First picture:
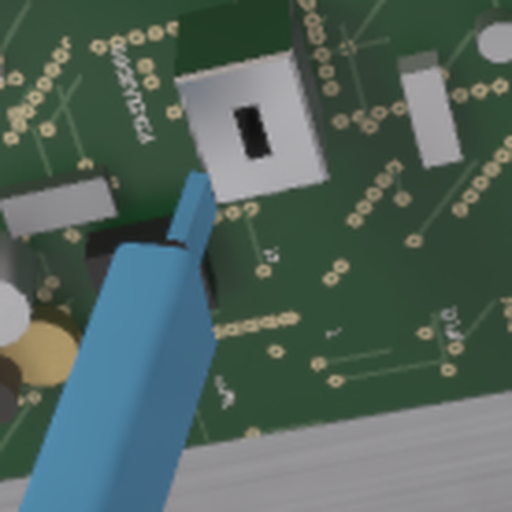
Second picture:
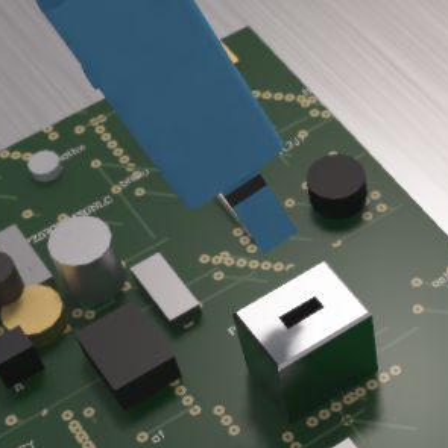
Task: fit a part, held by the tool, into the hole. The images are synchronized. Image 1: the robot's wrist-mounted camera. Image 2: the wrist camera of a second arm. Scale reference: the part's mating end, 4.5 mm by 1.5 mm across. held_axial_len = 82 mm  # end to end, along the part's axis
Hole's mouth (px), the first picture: (252, 132)
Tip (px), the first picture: (204, 191)
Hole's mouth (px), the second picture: (301, 312)
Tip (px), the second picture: (278, 239)
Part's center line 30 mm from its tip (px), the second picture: (132, 23)
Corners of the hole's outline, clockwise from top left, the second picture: (277, 317), (315, 295), (325, 307), (287, 329)
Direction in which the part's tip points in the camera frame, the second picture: [0.37, 0.57, 0.73]
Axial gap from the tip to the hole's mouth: 9.0 mm
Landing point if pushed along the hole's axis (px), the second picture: (288, 288)
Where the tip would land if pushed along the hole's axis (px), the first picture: (205, 135)
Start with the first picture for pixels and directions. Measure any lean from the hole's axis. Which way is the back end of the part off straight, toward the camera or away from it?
Away from the camera, by 17°.
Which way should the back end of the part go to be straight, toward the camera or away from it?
Toward the camera, by 17°.
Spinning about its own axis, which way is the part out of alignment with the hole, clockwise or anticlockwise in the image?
It's out clockwise.
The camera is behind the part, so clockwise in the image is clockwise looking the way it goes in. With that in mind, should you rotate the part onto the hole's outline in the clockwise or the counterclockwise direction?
Rotate it in the counterclockwise direction.
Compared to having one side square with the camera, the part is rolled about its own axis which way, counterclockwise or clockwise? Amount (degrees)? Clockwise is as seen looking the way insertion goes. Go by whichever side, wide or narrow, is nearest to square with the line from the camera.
Counterclockwise, 22°
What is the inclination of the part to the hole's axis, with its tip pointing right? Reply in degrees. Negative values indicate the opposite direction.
14
